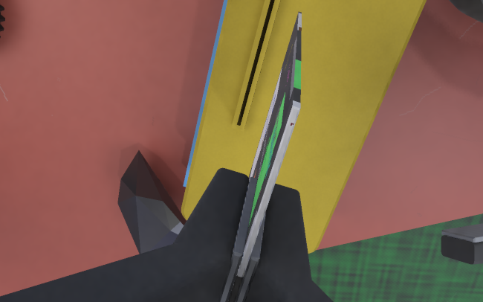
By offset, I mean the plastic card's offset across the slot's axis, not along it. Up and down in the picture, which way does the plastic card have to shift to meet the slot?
Up
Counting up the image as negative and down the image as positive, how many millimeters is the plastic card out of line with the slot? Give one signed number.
+11.0 mm
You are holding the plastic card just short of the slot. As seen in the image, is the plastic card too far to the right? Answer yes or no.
Yes
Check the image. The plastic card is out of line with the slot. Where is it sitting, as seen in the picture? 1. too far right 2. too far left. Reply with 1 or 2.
1
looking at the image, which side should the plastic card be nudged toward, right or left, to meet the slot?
left
